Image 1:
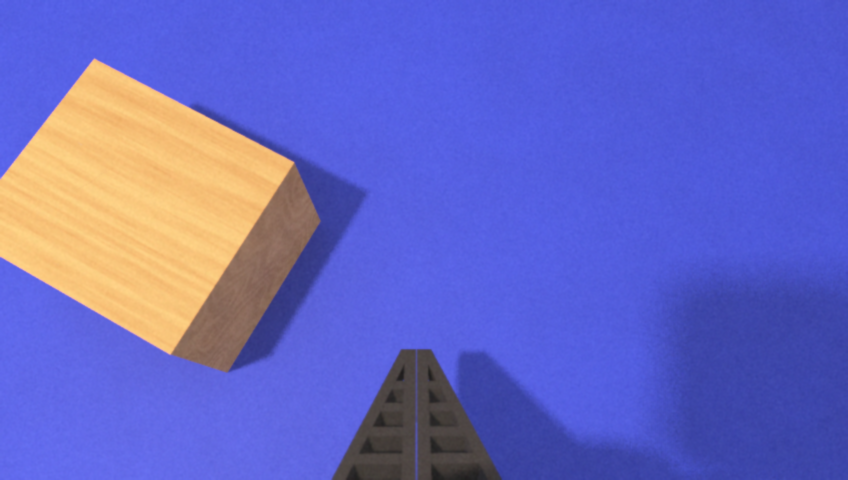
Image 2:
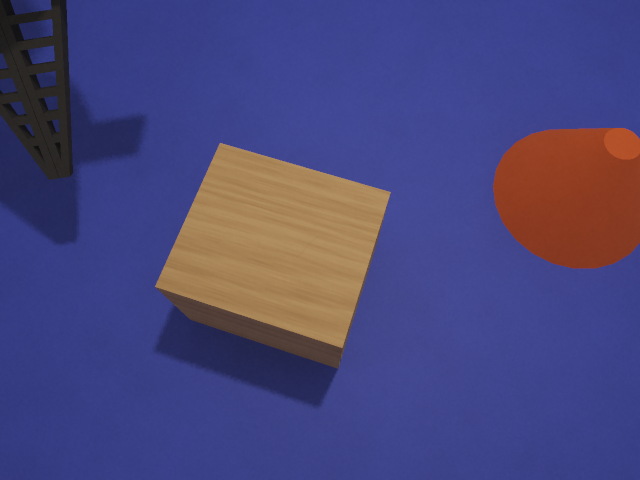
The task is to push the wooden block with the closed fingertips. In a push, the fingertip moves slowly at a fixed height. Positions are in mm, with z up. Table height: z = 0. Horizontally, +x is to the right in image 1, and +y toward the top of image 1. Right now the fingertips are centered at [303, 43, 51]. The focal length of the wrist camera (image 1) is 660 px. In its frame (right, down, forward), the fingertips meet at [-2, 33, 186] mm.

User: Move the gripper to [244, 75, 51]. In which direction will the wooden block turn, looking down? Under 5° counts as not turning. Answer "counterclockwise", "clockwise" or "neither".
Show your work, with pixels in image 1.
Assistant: The push goes from [416, 355] to [215, 245].
In image 1, it goes mostly left.
The center of mass is at [165, 226]. Projected to the push's height, it's at [137, 203].
The push's line passes through the center of mass.
Pushing left, through the center of mass, slides it with almost no turn.
Answer: neither

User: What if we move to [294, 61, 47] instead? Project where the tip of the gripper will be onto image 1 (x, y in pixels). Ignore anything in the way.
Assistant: [385, 295]

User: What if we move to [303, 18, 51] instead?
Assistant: [415, 447]

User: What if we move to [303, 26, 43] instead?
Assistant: [415, 418]

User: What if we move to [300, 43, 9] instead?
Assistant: [406, 369]

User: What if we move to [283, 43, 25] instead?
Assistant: [353, 364]
